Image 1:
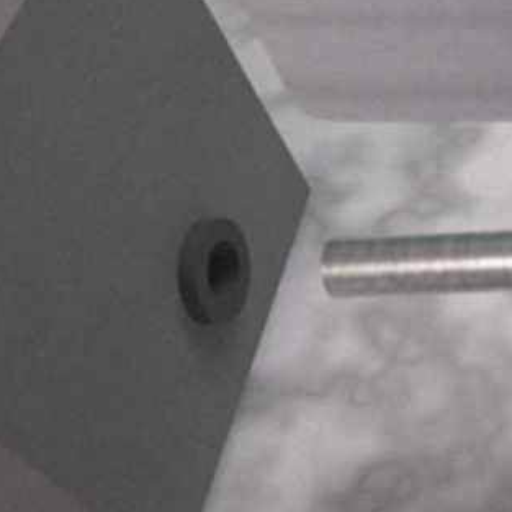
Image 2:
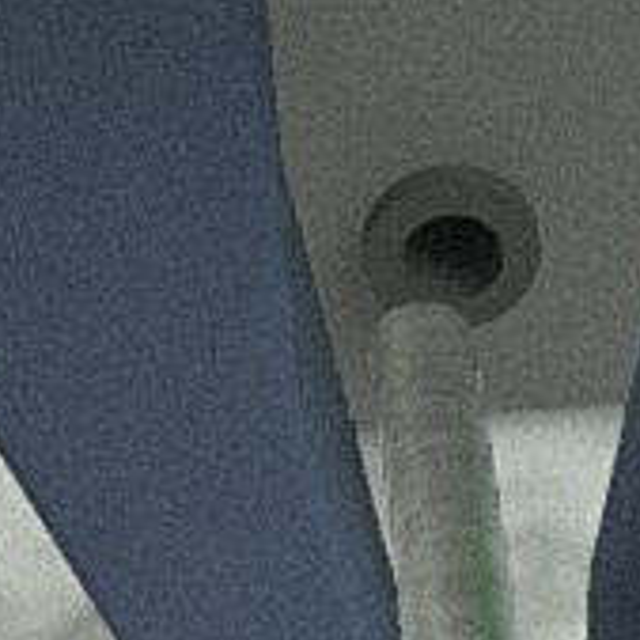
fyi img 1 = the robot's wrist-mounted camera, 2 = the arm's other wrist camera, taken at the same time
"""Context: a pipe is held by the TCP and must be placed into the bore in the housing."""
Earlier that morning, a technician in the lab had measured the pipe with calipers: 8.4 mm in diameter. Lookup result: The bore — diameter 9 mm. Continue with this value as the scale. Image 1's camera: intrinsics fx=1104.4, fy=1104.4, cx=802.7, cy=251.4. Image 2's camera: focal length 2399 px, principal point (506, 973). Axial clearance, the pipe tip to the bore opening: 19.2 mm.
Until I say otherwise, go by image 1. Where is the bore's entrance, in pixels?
(224, 271)
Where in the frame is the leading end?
(335, 268)
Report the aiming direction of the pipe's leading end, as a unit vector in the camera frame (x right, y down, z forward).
[-1.00, 0.04, 0.05]
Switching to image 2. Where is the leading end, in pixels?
(422, 347)
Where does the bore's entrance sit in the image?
(452, 258)
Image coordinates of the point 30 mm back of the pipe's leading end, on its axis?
(456, 597)
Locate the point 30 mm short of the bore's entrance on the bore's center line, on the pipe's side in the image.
(485, 497)
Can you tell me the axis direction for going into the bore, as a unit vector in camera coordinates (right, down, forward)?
[-0.10, -0.80, 0.59]
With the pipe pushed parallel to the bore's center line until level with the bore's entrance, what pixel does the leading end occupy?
(404, 198)
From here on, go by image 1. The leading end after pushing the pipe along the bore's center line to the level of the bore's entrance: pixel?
(195, 268)
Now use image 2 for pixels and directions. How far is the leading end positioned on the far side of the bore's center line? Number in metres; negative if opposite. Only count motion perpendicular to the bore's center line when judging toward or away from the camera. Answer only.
-0.007
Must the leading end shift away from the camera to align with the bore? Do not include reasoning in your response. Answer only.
yes
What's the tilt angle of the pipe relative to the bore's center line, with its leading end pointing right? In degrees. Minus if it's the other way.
-1
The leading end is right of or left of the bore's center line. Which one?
left
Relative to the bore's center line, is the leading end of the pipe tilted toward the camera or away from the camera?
away
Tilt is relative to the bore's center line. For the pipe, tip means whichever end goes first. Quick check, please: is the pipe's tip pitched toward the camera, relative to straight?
No
